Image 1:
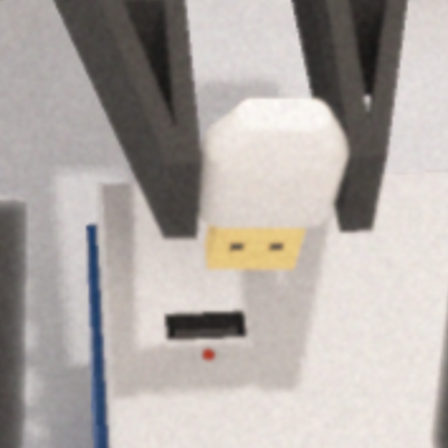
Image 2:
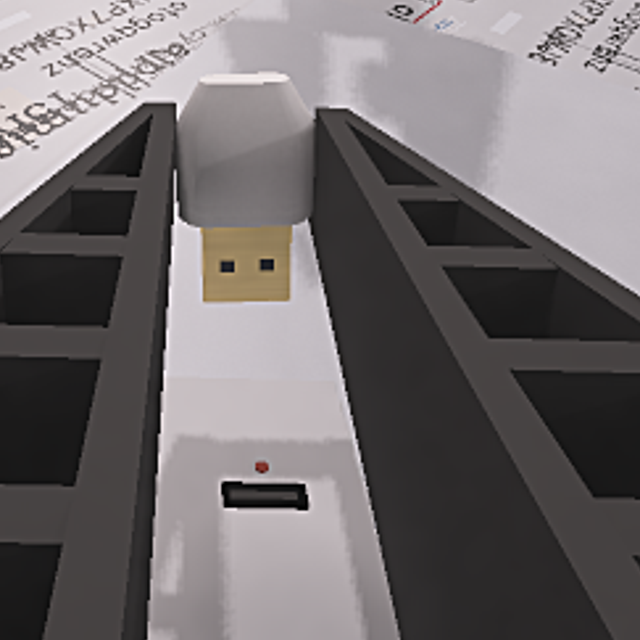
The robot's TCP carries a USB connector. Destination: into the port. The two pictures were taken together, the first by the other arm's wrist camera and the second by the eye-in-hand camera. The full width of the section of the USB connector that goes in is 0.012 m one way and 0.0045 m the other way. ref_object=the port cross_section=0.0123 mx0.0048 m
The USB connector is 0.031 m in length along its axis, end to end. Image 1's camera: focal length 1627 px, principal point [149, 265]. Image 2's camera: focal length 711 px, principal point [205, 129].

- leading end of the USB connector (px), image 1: [248, 257]
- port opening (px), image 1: [205, 325]
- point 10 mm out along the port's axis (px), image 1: [209, 291]
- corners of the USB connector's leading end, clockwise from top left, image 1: [203, 243], [290, 243], [294, 270], [206, 271]
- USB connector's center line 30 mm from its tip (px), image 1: [283, 118]
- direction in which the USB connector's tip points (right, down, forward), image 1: [-0.09, 0.55, 0.83]
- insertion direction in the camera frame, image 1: [-0.02, 0.53, 0.85]
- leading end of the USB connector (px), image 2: [246, 294]
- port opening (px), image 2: [264, 495]
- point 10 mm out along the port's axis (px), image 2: [269, 437]
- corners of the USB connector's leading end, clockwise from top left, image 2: [202, 286], [287, 284], [291, 301], [202, 304]
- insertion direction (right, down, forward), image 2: [-0.04, 0.95, 0.29]
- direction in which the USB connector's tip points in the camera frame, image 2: [0.03, 0.95, 0.32]
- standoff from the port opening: 28.7 mm
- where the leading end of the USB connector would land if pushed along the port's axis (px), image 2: [235, 463]
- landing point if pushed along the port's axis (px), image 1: [234, 359]
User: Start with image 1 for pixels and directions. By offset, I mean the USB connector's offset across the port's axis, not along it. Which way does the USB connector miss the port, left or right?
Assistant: right
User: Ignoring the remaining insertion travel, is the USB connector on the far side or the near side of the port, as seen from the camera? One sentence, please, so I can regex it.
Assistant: It is on the near side.
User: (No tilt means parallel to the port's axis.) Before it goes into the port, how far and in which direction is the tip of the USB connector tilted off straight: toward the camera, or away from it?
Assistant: 2° toward the camera
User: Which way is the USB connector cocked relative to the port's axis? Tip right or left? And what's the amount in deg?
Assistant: left, 3 degrees
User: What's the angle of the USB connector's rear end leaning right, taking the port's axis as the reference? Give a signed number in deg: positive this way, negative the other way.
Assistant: +3
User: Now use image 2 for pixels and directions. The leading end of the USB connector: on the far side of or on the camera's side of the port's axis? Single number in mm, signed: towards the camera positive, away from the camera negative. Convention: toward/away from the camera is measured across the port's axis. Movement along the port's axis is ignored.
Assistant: -5.5
